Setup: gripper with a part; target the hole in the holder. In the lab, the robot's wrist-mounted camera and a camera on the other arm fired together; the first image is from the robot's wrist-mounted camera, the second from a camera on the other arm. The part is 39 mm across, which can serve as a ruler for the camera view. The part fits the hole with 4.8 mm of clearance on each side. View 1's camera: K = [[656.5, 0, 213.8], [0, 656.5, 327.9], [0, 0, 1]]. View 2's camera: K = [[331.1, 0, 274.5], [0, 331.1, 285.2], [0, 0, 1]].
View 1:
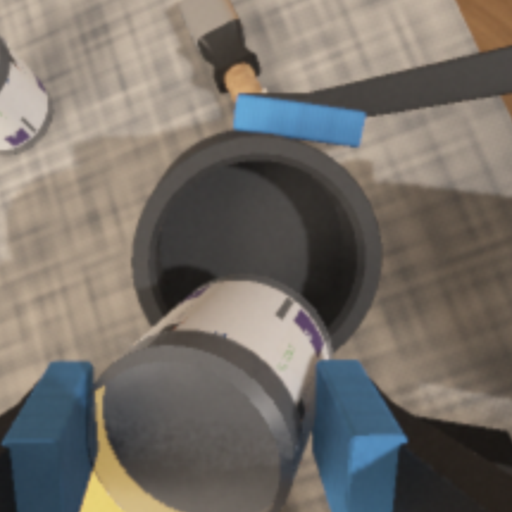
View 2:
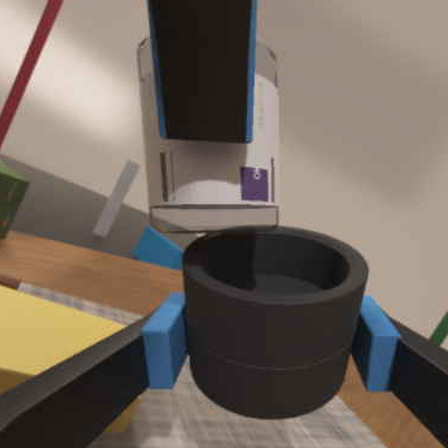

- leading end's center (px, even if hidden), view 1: [251, 351]
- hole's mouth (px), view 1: [257, 265]
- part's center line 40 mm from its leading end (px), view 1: [196, 431]
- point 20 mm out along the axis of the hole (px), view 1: [264, 287]
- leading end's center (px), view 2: [216, 231]
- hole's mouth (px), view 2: [276, 254]
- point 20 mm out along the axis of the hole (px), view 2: [280, 193]
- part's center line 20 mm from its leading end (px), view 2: [214, 164]
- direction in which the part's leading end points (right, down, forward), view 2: [0.01, 0.98, 0.19]
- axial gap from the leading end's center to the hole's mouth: 7 mm
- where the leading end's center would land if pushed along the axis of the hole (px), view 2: [217, 252]
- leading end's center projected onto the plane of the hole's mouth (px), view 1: [249, 341]

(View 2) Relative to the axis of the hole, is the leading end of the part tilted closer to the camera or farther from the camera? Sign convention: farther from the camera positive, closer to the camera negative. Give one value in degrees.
-18

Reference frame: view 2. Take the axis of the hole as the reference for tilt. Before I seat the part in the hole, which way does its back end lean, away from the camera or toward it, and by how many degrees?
Away from the camera, by 18 degrees.

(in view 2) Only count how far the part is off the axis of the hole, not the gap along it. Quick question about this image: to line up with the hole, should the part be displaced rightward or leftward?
It should be displaced rightward.

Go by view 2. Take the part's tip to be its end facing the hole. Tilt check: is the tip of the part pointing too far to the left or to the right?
right

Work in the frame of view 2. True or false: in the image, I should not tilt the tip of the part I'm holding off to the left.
False
